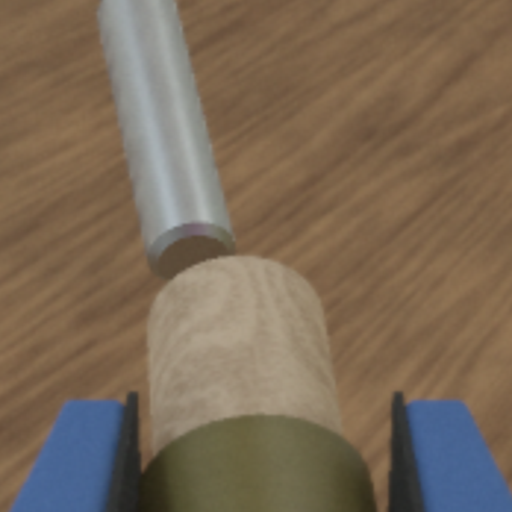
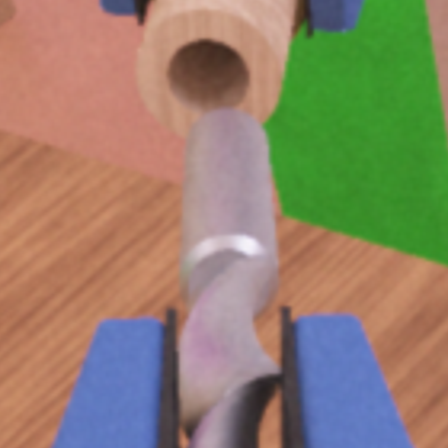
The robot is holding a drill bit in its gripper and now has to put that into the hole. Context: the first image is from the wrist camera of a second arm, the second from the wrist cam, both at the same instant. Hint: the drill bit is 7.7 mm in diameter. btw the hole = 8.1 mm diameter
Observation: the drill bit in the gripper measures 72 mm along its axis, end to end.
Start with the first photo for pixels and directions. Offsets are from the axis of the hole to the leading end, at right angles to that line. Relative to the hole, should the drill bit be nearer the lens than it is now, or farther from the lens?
Nearer
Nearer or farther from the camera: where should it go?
nearer
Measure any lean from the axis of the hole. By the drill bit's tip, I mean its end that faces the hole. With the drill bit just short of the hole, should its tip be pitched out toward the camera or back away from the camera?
Out toward the camera
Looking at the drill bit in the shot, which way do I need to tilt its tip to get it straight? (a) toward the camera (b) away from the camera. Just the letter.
a
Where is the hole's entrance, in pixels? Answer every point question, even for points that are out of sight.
(235, 327)
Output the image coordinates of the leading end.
(193, 260)
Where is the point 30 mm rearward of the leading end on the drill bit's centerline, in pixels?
(139, 26)
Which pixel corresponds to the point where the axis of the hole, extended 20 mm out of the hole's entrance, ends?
(220, 183)
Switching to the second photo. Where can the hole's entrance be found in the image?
(208, 77)
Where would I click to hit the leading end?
(226, 146)
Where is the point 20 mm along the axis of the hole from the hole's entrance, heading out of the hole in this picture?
(181, 185)
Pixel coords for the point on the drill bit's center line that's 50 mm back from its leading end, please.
(231, 390)
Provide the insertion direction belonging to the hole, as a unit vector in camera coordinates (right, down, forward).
[0.11, -0.64, 0.76]
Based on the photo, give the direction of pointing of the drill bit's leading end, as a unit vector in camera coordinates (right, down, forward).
[0.00, -0.49, 0.87]
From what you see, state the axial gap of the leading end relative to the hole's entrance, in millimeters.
11 mm
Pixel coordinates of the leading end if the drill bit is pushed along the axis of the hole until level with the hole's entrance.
(238, 91)
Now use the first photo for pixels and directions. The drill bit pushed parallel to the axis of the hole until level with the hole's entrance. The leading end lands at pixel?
(199, 341)
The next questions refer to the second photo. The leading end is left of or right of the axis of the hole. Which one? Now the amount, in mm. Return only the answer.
Right, 3 mm
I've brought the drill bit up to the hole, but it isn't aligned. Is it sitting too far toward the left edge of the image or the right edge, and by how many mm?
The right edge, 3 mm
